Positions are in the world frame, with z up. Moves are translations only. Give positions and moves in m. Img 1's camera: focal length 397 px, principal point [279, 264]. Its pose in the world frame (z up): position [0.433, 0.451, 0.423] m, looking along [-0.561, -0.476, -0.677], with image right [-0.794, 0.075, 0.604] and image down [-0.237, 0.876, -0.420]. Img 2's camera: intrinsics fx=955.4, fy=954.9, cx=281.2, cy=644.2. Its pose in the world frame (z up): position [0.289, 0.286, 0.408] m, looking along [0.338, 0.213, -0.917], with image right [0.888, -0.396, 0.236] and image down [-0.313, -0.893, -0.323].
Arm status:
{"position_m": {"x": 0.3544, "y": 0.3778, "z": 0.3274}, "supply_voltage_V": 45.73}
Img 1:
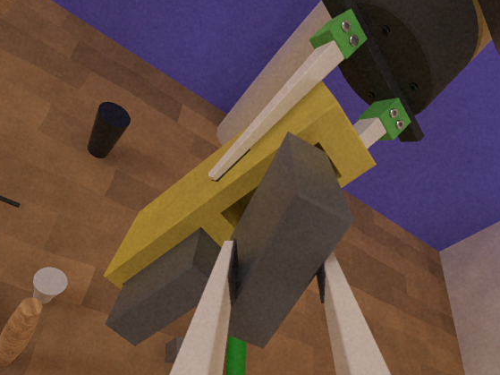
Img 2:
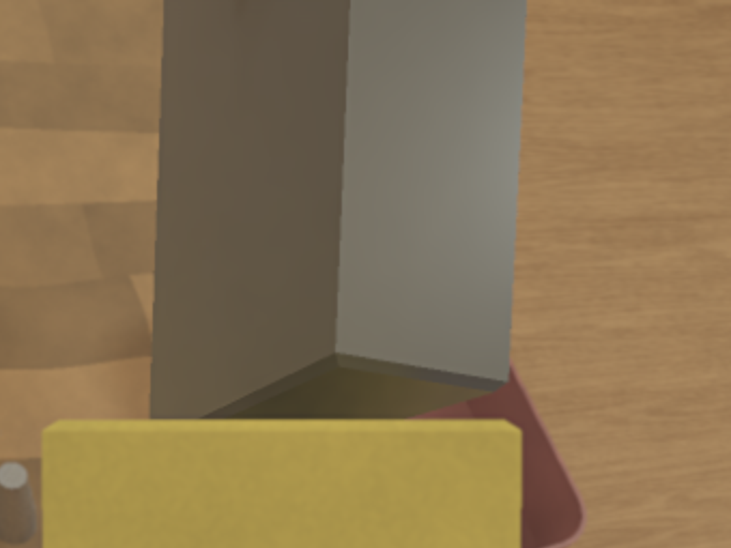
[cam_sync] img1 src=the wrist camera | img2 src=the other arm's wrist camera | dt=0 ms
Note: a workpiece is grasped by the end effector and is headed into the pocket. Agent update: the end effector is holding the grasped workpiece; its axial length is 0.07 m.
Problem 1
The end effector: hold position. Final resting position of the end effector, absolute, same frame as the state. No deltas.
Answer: {"x": 0.3544, "y": 0.3778, "z": 0.3274}

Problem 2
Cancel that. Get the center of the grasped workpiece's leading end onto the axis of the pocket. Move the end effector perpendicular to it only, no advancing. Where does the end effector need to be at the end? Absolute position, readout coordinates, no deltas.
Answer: {"x": 0.3510, "y": 0.3793, "z": 0.3266}
